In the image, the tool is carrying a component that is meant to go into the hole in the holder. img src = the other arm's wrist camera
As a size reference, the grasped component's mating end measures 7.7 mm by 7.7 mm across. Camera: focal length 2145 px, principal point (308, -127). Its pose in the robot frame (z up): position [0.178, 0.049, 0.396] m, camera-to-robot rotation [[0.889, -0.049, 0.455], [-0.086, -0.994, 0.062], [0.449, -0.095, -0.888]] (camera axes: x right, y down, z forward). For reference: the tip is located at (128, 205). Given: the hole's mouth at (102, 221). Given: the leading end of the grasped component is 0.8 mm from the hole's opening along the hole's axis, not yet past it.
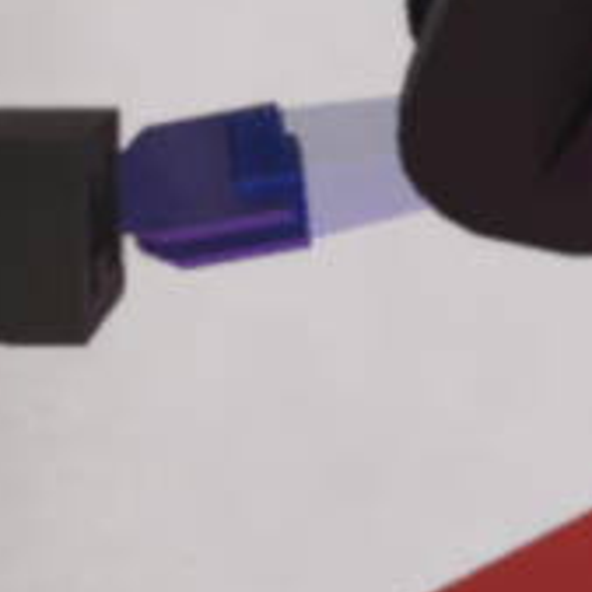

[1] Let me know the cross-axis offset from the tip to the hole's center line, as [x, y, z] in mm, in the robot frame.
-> [-2.5, -0.6, 3.6]
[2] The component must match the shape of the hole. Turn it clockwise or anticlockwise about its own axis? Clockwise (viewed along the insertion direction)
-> anticlockwise
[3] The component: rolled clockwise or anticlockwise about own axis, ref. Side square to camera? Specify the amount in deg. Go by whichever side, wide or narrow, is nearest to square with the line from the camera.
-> clockwise, 23 degrees
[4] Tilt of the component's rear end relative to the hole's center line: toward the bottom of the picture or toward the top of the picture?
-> up
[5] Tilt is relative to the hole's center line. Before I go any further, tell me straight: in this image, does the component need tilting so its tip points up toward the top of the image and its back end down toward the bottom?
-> Yes
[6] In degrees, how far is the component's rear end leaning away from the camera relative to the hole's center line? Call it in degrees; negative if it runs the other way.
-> -3
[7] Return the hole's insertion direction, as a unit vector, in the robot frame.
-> [-0.83, 0.08, -0.55]
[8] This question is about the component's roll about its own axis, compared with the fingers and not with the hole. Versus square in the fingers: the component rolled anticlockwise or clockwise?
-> anticlockwise
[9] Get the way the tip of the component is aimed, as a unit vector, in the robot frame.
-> [-0.81, -0.11, -0.57]
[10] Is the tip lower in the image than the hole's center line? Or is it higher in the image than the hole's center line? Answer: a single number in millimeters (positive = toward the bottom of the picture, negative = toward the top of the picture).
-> -1.1
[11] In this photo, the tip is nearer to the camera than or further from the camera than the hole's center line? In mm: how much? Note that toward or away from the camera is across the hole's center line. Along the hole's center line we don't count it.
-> further, 4.3 mm
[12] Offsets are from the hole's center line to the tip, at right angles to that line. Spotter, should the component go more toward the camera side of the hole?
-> Yes
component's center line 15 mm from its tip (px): (343, 165)
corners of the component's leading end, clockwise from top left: (114, 157), (136, 184), (141, 253), (119, 228)
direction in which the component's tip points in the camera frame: [-0.97, 0.20, 0.13]
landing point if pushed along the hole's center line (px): (116, 205)
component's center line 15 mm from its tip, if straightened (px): (348, 207)
